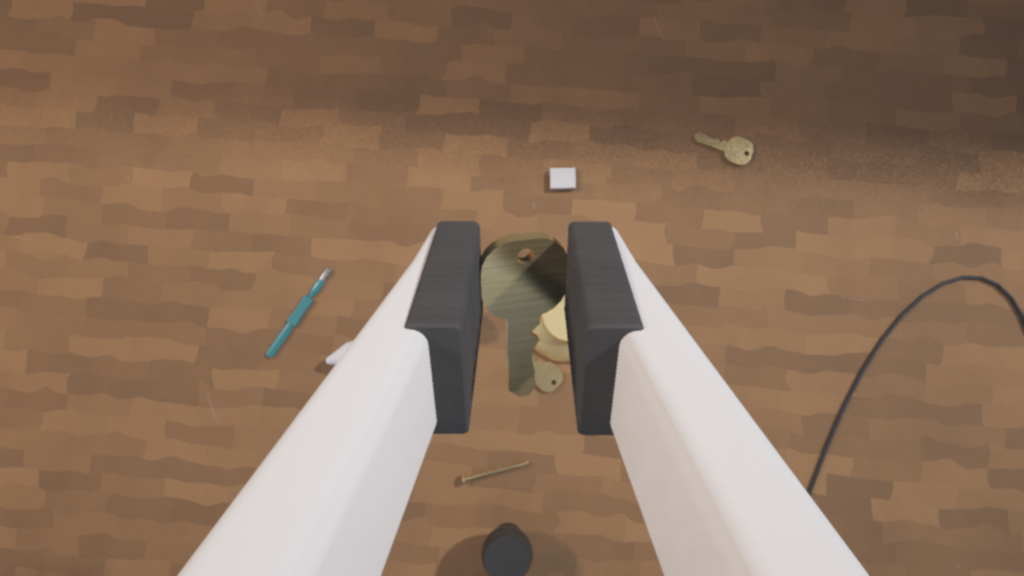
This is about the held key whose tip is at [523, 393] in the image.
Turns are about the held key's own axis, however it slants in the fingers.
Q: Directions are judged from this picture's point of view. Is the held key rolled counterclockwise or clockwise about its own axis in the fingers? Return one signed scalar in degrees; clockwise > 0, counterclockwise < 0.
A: -15

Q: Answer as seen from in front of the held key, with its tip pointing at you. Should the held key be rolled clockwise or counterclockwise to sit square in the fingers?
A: counterclockwise

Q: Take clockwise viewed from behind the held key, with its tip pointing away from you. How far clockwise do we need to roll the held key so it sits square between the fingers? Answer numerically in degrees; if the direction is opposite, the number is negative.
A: 15

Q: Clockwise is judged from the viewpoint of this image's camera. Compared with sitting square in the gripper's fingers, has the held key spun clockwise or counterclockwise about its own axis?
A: counterclockwise
